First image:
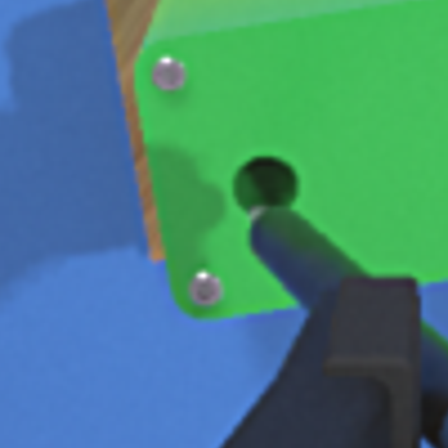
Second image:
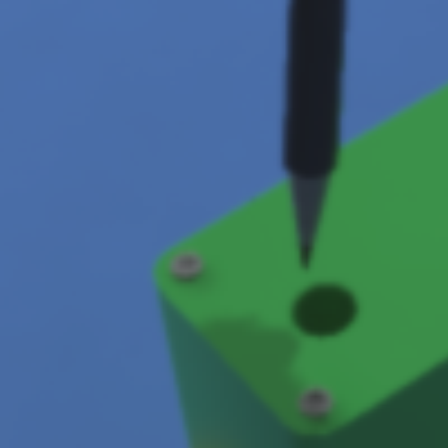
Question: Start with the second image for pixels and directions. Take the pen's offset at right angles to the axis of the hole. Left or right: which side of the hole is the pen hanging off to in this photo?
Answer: left
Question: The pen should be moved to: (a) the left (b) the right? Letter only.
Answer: b
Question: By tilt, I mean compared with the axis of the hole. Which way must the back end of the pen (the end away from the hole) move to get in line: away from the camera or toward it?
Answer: Toward it
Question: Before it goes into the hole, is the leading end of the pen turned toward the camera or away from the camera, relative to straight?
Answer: toward
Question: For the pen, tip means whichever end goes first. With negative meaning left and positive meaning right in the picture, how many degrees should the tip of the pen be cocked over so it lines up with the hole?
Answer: 9°
